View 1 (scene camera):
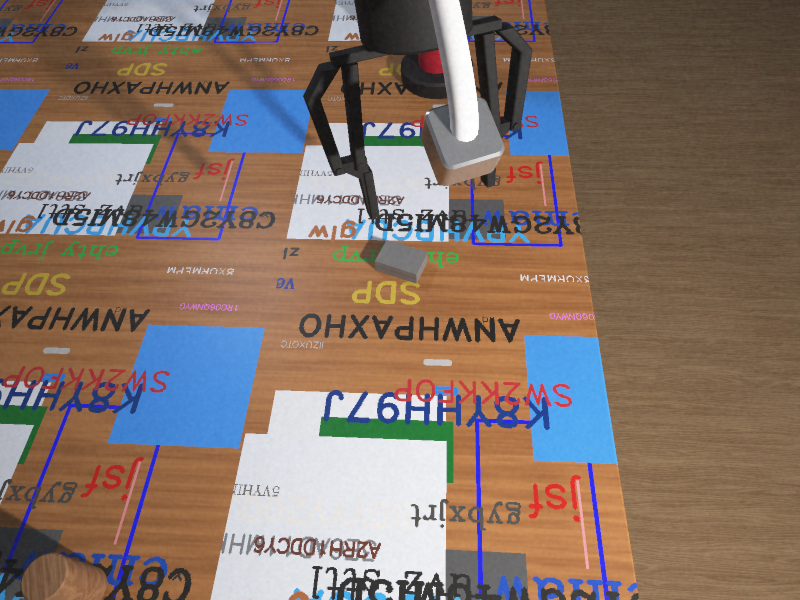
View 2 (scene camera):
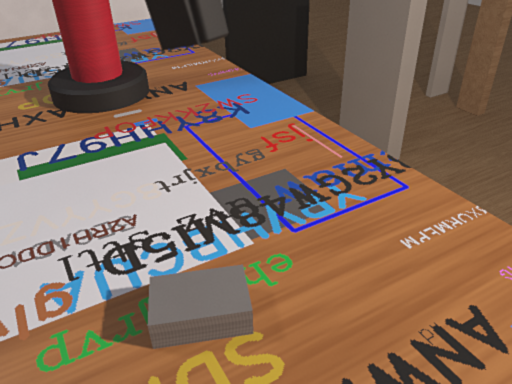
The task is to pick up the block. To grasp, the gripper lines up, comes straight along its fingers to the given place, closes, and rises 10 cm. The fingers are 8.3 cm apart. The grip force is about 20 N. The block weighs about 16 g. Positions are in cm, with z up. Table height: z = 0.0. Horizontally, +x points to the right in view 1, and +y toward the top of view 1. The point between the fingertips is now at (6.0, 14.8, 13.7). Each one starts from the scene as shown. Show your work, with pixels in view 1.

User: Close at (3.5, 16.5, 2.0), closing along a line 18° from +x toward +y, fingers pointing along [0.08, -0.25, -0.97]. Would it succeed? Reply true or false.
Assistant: Open fingertips: (359, 285) and (444, 261)
Their height above the table: 2.0 cm
Way in: clear.
Between the pads: nothing. They close 0.4 cm short of it.
Answer: false

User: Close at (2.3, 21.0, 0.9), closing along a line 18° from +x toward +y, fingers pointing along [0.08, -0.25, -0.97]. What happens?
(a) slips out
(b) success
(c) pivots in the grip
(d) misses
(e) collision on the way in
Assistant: Open fingertips: (350, 254) and (430, 232)
Their height above the table: 0.9 cm
Way in: clear.
The fingers overlap it by 0.6 cm from their tips.
They meet a corner or a slope.
That's too steep for friction to hold.
Answer: a

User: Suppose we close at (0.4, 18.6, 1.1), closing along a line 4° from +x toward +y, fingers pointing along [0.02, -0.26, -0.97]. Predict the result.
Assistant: Open fingertips: (328, 265) and (414, 258)
Their height above the table: 1.1 cm
Way in: a finger hits the block at (414, 250).
Answer: A finger hits the block on the way in.

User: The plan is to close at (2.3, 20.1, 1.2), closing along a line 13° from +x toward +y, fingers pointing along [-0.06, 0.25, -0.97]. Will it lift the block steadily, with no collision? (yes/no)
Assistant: Open fingertips: (348, 256) and (431, 240)
Their height above the table: 1.2 cm
Way in: clear.
The fingers overlap it by 0.4 cm from their tips.
They meet a corner or a slope.
That's too steep for friction to hold.
Answer: no

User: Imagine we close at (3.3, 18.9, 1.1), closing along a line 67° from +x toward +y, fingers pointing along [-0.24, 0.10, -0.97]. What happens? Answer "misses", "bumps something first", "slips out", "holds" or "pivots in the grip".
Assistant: Open fingertips: (383, 291) and (417, 228)
Their height above the table: 1.1 cm
Way in: clear.
The fingers overlap it by 0.5 cm from their tips.
Width at the pads: 2.7 cm
Once gripped, the pads press on it head-on.
Weight: about 16 g
Center of mass: (401, 261)
The pads can hold that.
Answer: holds
